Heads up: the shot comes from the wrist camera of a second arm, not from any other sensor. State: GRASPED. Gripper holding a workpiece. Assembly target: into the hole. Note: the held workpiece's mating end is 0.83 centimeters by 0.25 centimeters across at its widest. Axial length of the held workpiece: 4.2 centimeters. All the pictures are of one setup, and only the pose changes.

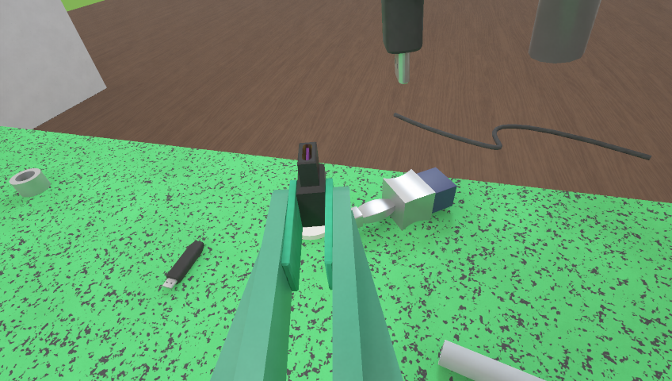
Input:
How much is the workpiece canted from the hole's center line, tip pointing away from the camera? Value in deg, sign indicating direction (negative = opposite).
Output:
-1
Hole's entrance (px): (307, 151)
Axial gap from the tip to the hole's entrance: 20.6 mm

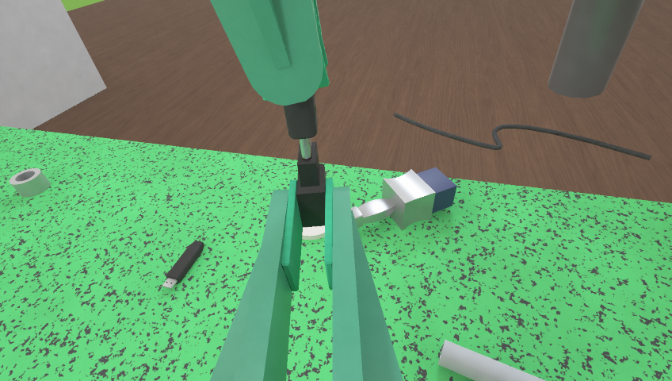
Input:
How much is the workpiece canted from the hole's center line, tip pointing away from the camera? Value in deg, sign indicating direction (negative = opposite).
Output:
0
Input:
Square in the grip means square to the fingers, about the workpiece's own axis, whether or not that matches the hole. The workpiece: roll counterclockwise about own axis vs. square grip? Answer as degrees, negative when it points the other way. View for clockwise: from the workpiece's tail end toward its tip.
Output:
0
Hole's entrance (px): (307, 151)
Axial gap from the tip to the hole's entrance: 0.1 mm
